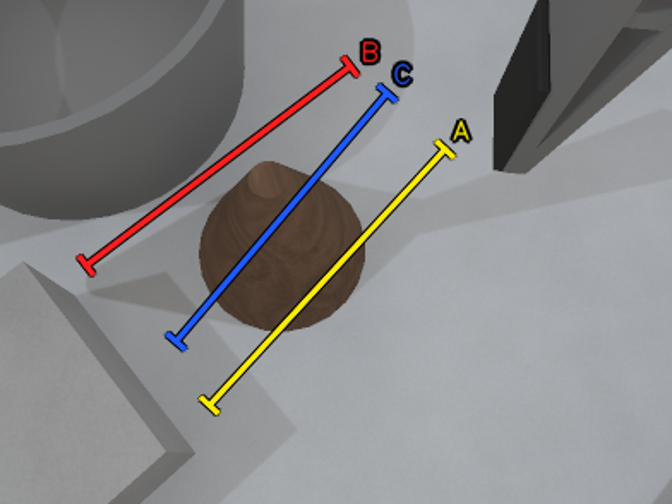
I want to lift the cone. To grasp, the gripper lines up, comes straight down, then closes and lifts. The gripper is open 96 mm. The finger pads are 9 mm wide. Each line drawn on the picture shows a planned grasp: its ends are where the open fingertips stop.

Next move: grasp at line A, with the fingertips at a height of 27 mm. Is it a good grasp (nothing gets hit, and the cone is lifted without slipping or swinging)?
No.
